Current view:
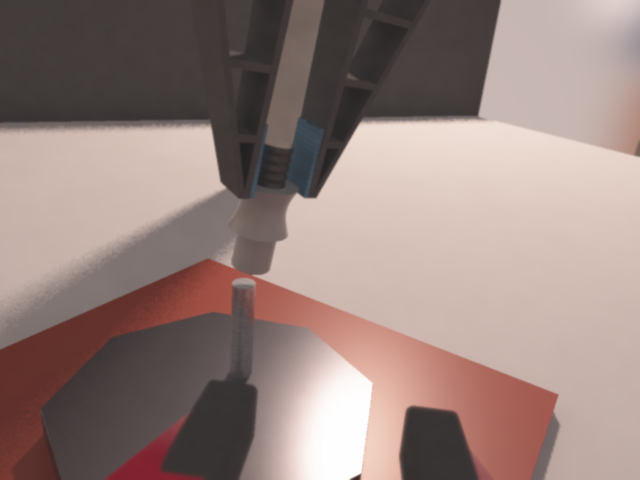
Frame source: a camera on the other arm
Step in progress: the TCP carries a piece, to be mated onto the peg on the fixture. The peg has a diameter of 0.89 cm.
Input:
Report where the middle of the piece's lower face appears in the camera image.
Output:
[250, 265]
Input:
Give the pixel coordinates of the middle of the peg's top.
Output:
[243, 283]
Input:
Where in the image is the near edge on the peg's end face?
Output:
[243, 288]
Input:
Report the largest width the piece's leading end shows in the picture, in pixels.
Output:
40
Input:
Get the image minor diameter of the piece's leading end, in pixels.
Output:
18
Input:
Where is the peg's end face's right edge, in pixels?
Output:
[255, 283]
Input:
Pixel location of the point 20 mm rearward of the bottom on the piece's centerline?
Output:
[261, 216]
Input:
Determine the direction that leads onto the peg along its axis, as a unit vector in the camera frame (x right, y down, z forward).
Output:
[-0.08, 0.92, 0.38]
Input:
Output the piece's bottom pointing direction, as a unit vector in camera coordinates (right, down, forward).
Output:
[-0.24, 0.89, 0.39]
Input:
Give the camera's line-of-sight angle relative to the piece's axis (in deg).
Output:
62
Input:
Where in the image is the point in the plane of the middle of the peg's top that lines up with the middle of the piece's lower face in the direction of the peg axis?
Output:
[250, 283]
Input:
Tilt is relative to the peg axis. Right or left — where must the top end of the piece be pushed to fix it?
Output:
It must be pushed to the left.
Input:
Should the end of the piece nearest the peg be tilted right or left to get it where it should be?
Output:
right
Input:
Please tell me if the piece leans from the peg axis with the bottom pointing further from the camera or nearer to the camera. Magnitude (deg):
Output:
2° further
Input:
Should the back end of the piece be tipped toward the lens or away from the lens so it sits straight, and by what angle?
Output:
Away from the lens, 2°
